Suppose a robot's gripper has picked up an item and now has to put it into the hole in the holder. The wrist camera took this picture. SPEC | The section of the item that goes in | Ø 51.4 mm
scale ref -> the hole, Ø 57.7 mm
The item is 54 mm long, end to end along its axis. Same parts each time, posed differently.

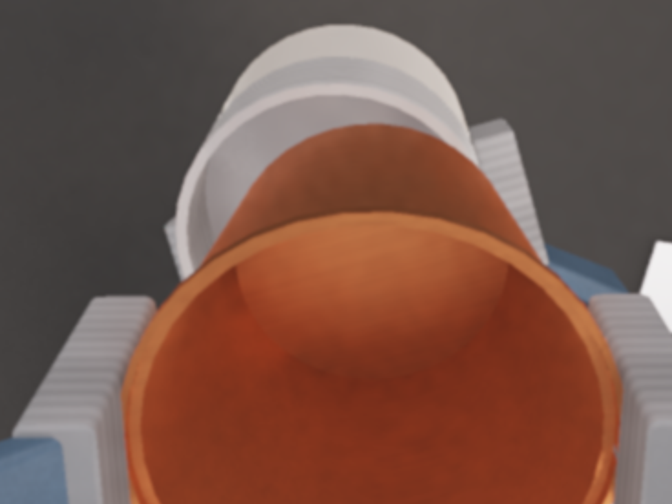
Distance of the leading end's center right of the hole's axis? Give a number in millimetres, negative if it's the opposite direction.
7.2
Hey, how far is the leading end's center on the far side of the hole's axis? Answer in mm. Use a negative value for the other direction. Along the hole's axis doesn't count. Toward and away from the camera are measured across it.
-1.6
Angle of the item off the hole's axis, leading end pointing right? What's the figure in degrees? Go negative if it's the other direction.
0
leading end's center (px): (372, 257)
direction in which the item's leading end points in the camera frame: [-0.02, -0.29, 0.96]

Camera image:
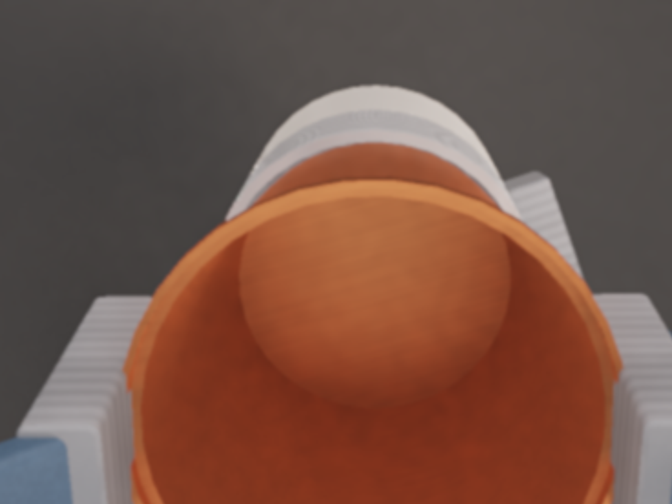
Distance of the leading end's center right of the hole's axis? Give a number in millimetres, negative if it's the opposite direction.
0.2
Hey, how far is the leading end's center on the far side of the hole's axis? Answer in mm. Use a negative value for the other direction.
-3.7
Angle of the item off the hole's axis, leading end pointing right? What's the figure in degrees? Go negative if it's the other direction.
0
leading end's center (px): (375, 279)
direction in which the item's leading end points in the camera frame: [-0.01, -0.17, 0.99]

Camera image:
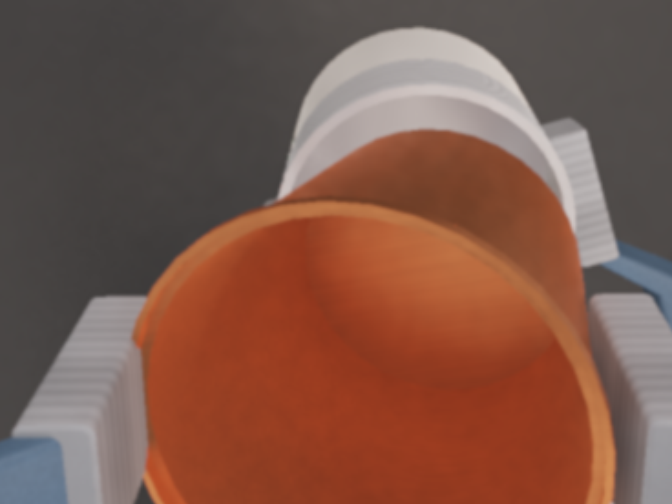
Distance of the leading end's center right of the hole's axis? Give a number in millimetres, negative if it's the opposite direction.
1.1
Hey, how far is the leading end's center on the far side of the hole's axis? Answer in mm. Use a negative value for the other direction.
-2.9
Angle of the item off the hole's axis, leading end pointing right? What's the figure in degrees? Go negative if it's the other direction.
15
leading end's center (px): (436, 264)
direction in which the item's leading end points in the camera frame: [0.24, -0.26, 0.94]

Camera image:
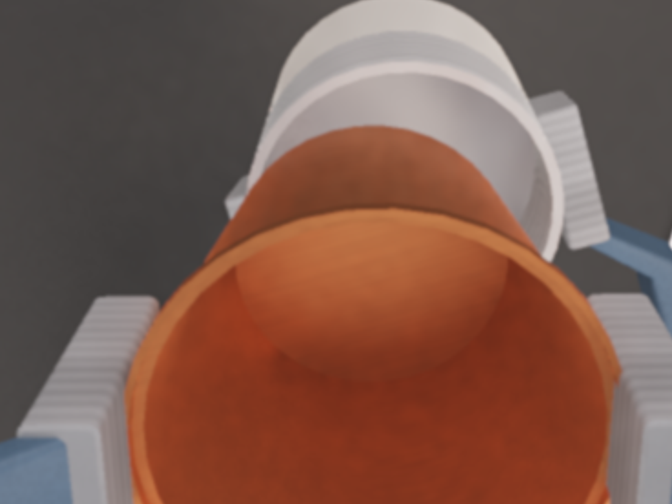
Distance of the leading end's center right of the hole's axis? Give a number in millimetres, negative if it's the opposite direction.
-6.4
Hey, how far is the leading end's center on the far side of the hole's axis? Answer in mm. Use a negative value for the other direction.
2.8
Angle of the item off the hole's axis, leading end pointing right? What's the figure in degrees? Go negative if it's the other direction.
-1
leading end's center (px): (372, 259)
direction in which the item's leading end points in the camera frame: [-0.03, -0.28, 0.96]

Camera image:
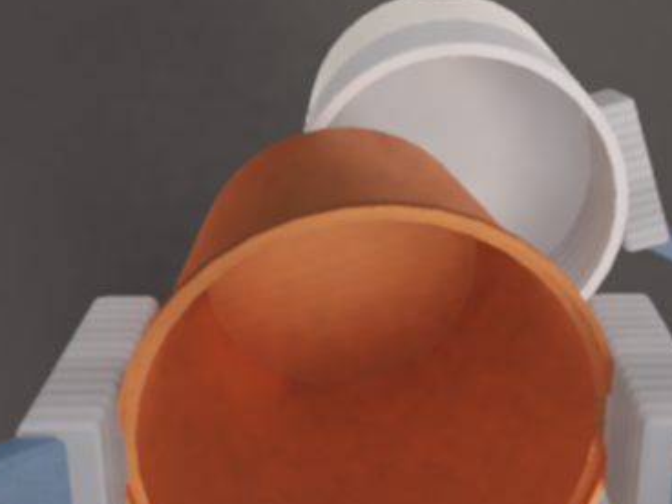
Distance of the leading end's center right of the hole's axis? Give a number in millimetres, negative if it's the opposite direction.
-22.1
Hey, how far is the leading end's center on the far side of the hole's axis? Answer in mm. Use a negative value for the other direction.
7.5
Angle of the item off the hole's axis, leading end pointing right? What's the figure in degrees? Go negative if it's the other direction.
-6
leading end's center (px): (342, 261)
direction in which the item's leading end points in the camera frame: [-0.12, -0.27, 0.96]

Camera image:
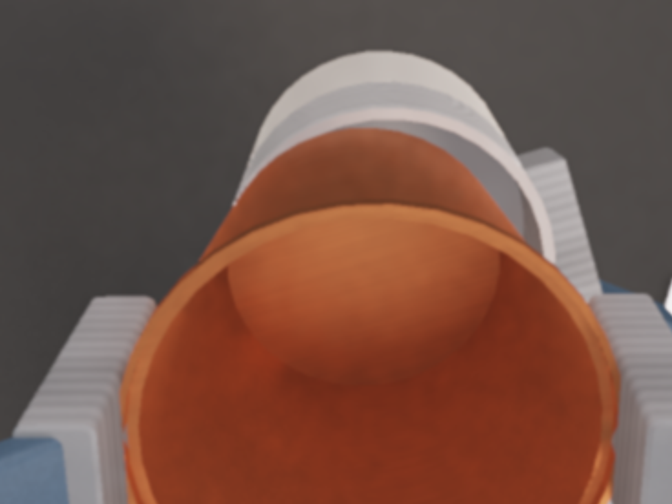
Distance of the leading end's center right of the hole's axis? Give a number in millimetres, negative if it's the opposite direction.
-4.3
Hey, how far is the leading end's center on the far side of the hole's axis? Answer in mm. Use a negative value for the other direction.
-2.4
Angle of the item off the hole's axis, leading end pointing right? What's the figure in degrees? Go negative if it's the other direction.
0
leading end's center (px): (364, 262)
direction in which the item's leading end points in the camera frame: [-0.05, -0.26, 0.96]

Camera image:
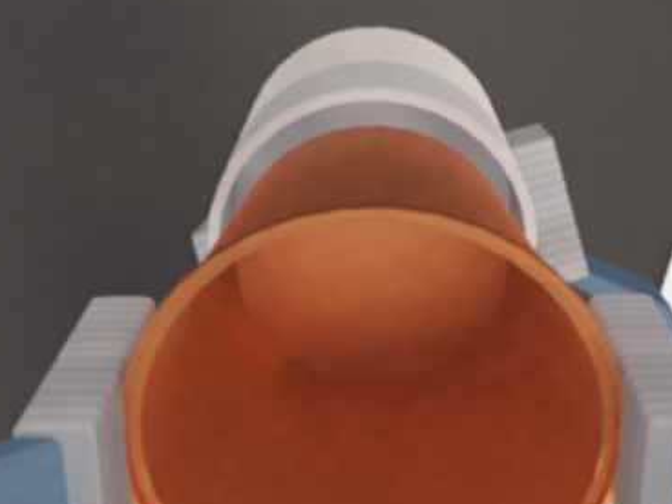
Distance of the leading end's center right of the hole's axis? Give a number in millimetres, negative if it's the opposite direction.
0.0
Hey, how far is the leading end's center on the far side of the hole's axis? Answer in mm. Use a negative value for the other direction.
0.0
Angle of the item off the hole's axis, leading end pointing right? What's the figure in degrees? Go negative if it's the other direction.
0
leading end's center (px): (372, 259)
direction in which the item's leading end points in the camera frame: [-0.02, -0.28, 0.96]

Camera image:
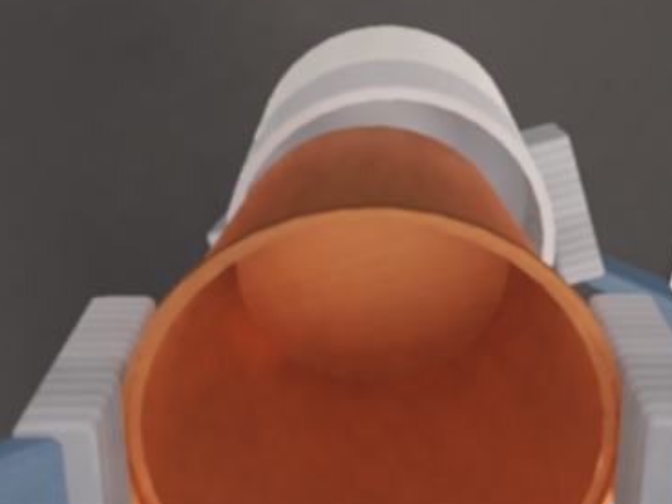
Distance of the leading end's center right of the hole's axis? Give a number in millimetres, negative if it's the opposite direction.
-3.4
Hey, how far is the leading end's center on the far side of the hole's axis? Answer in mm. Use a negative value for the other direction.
0.2
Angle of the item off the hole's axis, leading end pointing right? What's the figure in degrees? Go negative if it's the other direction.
0
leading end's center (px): (372, 259)
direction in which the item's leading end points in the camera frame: [-0.02, -0.28, 0.96]
